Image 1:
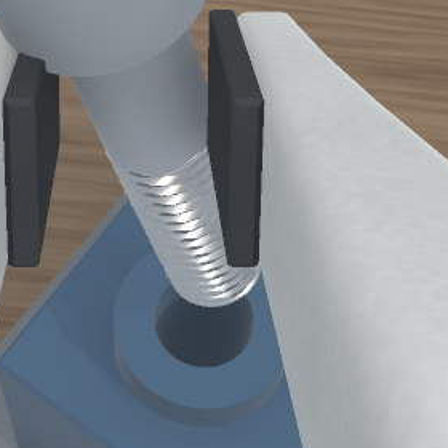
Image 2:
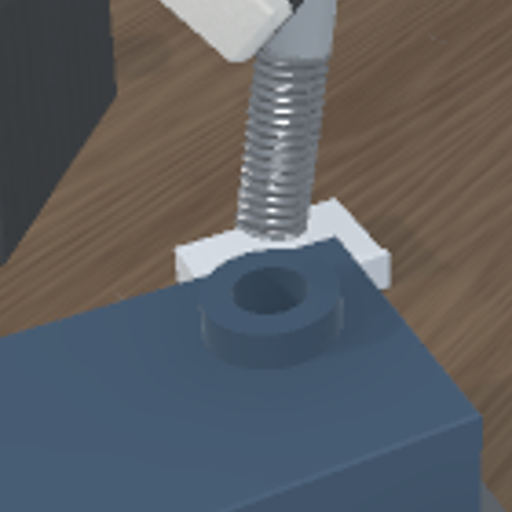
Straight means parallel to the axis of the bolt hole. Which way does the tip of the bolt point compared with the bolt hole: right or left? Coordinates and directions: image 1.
Right
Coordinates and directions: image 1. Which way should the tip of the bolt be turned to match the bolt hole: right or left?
Left
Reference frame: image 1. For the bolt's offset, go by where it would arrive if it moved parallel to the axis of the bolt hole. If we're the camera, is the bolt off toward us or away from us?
away from us
